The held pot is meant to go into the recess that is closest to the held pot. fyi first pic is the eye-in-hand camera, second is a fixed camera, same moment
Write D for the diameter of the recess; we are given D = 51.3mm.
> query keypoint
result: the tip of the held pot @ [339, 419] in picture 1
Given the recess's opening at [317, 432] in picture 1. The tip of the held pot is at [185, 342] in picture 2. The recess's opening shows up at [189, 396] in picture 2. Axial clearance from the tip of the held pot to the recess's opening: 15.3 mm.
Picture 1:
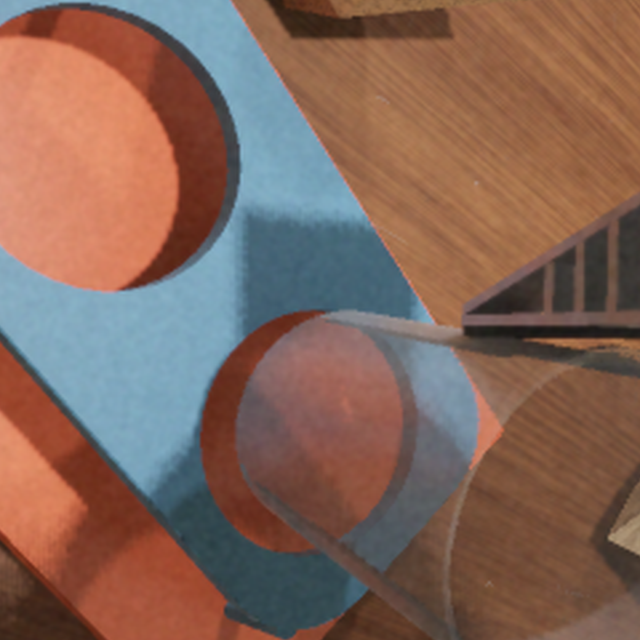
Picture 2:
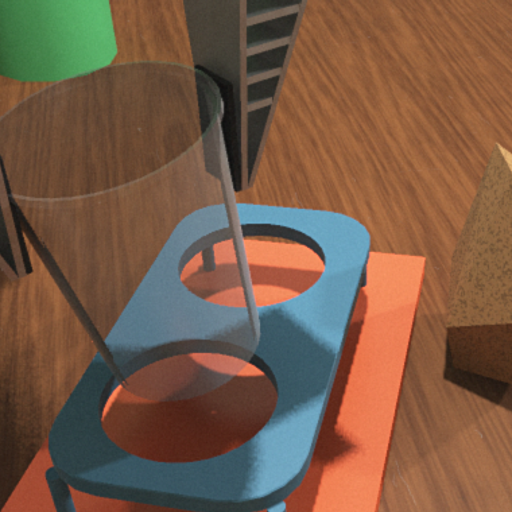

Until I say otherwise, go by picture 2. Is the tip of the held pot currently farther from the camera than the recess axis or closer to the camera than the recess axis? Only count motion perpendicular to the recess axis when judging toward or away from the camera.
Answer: farther
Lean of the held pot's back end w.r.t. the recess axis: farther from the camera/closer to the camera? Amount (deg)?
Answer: closer, 4°
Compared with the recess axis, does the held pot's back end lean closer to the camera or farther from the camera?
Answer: closer
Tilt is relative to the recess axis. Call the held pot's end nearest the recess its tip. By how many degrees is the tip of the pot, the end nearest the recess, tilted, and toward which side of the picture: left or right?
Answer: 9° to the right
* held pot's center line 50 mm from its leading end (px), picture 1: [503, 490]
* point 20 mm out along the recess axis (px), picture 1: [372, 438]
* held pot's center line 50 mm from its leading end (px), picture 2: [129, 199]
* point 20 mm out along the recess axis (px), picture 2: [180, 342]
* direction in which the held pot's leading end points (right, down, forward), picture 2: [0.16, 0.70, 0.69]
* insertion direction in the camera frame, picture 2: [0.02, 0.78, 0.62]
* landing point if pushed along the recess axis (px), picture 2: [191, 382]
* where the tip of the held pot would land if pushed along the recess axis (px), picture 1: [298, 415]
